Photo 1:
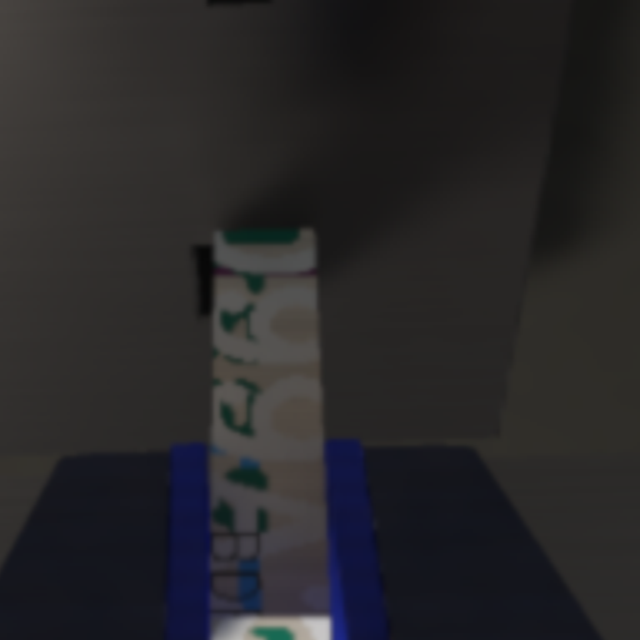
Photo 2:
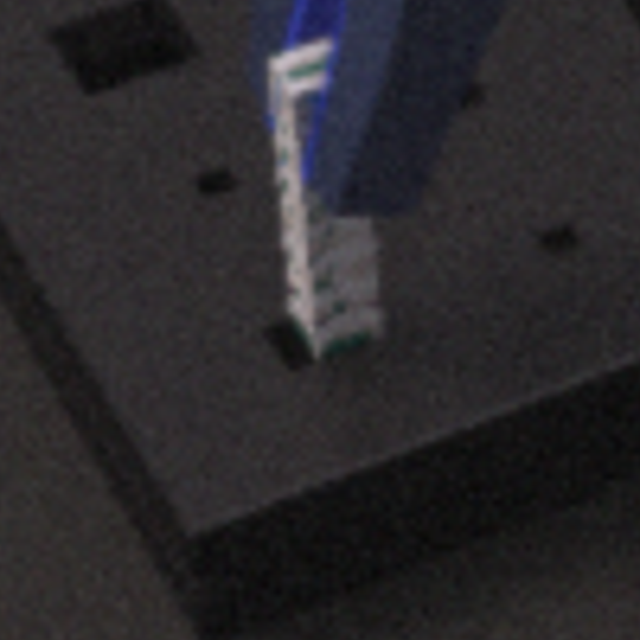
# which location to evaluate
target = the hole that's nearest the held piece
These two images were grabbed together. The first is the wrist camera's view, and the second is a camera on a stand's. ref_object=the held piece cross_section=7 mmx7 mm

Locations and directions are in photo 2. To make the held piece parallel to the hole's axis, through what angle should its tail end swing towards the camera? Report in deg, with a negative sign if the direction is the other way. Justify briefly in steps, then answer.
If it were straight, the held piece would be seen about 51° from end-on
It's seen about 53° from end-on
Its tail end leans 53 - 51 = 2° away from the camera, so its leading end points towards the camera
=> 2
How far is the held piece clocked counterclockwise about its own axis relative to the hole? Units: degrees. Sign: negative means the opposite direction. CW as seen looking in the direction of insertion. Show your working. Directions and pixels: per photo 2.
Across its leading end, its midline runs from [305, 338] to [369, 317]
Matched to the hole, that would run from [305, 338] to [369, 316]
So it's rolled about 1° clockwise
=> -1
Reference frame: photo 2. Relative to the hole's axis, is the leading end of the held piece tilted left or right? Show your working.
Leading end at [337, 327]
30 mm back along its center line: [313, 80]
If it were straight, that would be at [304, 87]
The difference has a component of 10.3 px right
At about 10.08 px/mm, that's 10.3 / 10.08 = 1.0 mm
Its tail end leans asin(1.0 / 30) = 2° that way, so its leading end points left
=> left
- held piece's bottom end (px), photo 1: [264, 264]
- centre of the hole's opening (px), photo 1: [251, 282]
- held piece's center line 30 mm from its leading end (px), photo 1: [269, 622]
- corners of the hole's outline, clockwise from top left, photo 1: [194, 248], [305, 243], [305, 315], [200, 319]
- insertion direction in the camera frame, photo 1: [-0.01, -0.80, 0.60]
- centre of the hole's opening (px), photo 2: [312, 333]
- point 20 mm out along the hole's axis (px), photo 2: [290, 174]
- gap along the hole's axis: 0.4 mm
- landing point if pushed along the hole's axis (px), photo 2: [337, 330]
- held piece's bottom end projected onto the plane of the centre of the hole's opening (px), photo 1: [264, 260]
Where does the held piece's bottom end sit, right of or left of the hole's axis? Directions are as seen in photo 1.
right
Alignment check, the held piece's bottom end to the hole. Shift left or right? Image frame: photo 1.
left
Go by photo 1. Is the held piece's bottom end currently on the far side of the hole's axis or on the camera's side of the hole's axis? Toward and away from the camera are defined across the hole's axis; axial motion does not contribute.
camera's side
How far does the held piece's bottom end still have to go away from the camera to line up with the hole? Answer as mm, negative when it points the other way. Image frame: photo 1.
2.4
